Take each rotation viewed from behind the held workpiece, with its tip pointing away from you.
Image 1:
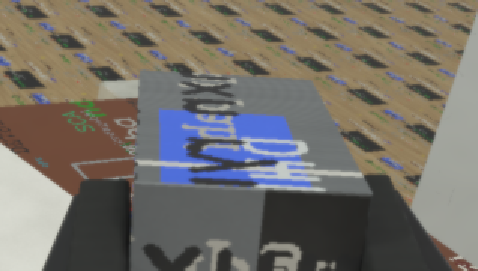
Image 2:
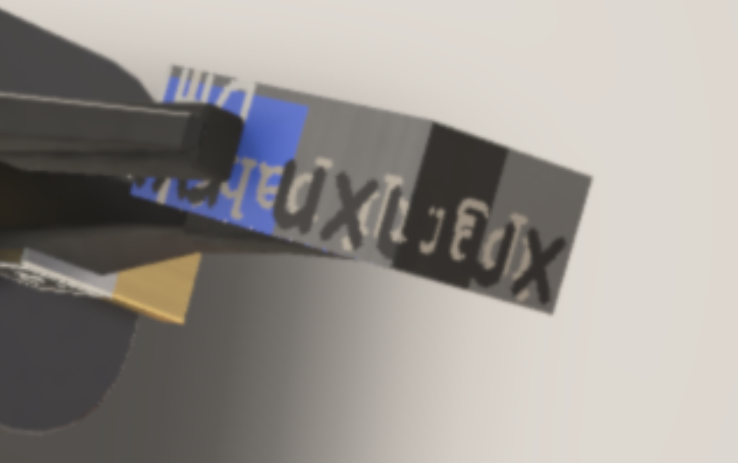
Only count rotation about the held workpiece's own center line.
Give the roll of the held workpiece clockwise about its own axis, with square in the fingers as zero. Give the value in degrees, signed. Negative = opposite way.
4.9
